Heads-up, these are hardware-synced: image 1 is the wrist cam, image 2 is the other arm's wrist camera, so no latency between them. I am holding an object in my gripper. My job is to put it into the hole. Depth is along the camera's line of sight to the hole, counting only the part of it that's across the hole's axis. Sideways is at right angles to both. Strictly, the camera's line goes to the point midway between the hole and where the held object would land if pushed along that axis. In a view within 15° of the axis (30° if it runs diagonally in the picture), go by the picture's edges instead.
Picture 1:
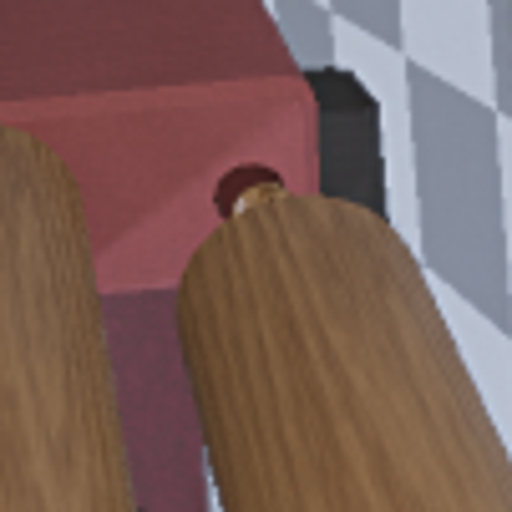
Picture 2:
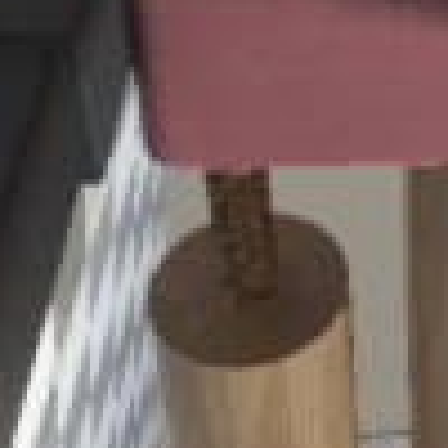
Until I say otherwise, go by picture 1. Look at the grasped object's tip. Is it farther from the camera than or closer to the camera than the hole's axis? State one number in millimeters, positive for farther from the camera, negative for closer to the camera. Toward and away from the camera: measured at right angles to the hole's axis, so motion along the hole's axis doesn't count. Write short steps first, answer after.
Picture 1: tip at (265, 213), hole at (250, 196)
Picture 2: tip at (233, 150), hole at (231, 106)
Let g be the gap along the axis, d the offset away from picture 1's camera, and s the offset to the right in picture 1
s ≈ 1.0 mm
In picture 1 it looks 2.4 mm out along the axis: 0.46 g + 0.89 d = 2.4
In picture 2 it looks 5.2 mm out along the axis: 0.78 g + 0.56 d - 0.29 s = 5.2
Solving: g = 8.1 mm, d = -1.5 mm
So: -1.5
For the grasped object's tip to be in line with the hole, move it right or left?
left
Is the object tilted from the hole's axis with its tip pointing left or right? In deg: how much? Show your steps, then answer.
Tip at (265, 213)
50 mm back along its center line: (353, 459)
If it were straight, that would be at (363, 457)
The difference has a component of 10.2 px left
At about 11.17 px/mm, that's 10.2 / 11.17 = 0.9 mm
Its rear end leans asin(0.9 / 50) = 1° that way, so its tip points right
So: 1° right
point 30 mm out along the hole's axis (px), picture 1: (298, 320)
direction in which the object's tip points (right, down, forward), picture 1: [0.00, -0.33, 0.94]
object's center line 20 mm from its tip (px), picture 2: (247, 271)
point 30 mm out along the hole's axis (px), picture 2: (248, 292)
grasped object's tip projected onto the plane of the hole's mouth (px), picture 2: (228, 97)
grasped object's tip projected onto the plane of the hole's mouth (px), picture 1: (253, 183)
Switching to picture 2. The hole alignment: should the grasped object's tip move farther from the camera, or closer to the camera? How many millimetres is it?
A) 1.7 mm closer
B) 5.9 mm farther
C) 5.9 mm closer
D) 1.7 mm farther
A
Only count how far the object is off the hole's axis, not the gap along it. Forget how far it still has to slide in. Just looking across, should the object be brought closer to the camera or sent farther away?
closer
